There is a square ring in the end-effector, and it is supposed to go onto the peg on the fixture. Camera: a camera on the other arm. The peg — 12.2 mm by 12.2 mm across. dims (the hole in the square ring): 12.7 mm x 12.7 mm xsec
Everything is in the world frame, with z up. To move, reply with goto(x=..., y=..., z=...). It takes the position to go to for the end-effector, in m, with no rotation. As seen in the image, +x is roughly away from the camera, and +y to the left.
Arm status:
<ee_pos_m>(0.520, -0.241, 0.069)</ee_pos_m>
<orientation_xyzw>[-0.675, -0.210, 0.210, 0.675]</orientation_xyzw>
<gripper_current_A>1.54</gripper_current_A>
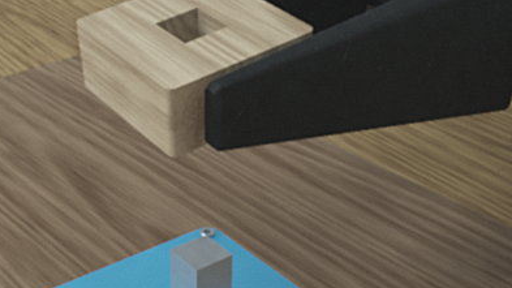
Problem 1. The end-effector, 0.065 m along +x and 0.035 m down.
goto(x=0.585, y=-0.241, z=0.034)

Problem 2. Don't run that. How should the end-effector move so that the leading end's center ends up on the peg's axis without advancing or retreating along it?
goto(x=0.514, y=-0.243, z=0.069)
